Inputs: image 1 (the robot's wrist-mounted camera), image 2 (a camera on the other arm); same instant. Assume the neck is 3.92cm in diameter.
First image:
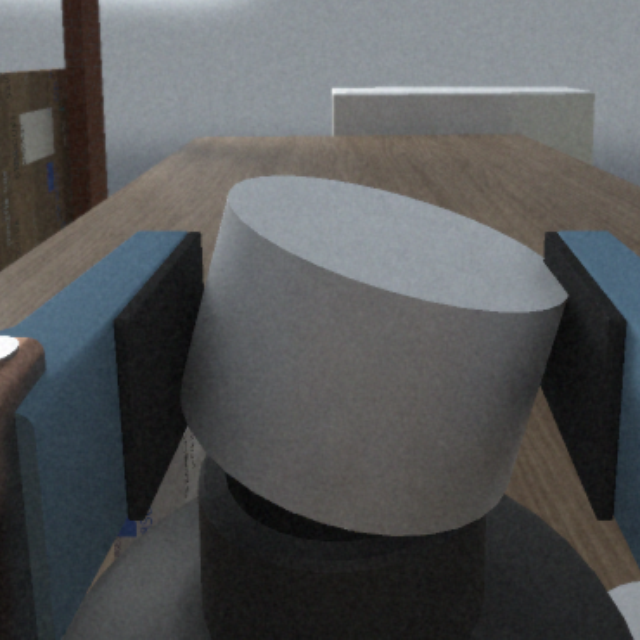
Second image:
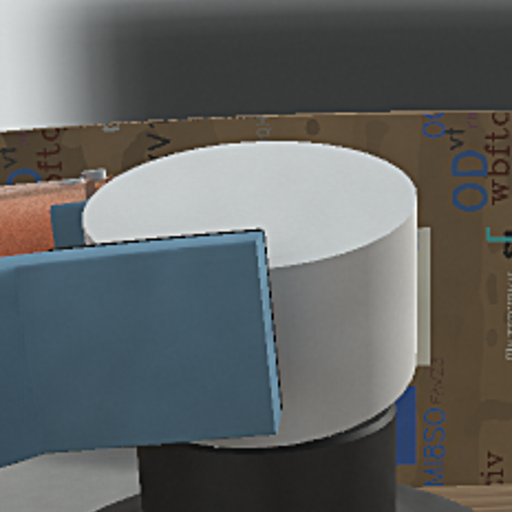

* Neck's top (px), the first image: (344, 454)
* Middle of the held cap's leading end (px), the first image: (348, 408)
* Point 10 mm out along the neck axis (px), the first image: (343, 386)
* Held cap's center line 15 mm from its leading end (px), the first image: (376, 306)
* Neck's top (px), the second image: (264, 403)
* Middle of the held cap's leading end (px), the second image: (261, 360)
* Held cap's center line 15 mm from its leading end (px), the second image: (254, 268)
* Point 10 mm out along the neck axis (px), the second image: (262, 339)
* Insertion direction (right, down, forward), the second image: [0.04, 0.94, 0.34]
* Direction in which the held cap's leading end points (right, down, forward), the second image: [0.06, 0.82, 0.58]
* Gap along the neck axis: 7 mm
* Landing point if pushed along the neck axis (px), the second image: (263, 405)
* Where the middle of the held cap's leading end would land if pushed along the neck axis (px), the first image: (348, 455)

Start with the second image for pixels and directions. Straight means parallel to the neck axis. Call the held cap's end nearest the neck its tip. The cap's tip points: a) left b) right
b

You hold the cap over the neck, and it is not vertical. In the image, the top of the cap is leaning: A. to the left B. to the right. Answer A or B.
A

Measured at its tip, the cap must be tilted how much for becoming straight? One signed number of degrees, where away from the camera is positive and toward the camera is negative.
-15°

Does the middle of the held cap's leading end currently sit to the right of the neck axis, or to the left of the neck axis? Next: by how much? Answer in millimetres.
0 mm

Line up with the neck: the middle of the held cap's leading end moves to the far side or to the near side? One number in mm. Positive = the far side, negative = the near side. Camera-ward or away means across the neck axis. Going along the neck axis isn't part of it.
+1

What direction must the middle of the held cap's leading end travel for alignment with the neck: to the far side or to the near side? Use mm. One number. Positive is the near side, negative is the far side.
-1
